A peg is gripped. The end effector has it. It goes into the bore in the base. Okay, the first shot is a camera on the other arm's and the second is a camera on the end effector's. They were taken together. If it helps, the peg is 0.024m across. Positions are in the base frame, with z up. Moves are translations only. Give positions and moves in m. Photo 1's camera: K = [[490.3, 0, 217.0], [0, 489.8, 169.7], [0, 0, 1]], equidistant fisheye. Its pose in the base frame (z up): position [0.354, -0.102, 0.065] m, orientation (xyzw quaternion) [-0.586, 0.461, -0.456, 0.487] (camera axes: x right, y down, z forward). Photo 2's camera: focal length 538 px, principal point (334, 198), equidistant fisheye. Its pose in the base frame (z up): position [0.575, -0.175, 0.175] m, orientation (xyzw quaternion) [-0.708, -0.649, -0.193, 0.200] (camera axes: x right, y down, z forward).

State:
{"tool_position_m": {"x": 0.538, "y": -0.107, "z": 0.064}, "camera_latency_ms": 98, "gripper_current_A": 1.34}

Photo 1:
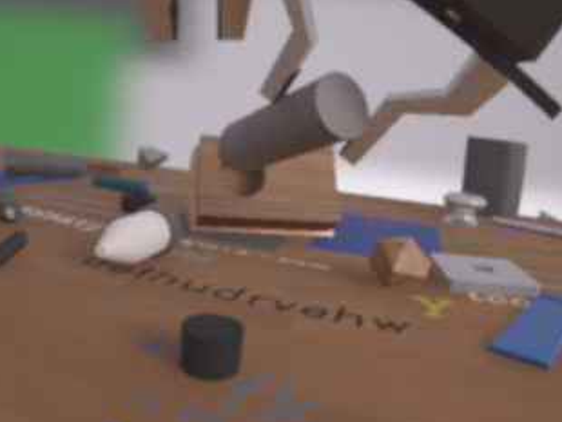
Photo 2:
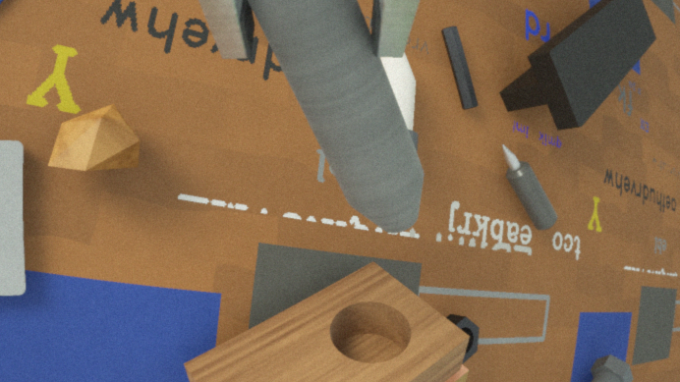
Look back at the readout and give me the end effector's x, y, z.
{"x": 0.538, "y": -0.107, "z": 0.064}
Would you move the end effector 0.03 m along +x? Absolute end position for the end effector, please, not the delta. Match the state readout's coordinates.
{"x": 0.568, "y": -0.107, "z": 0.064}
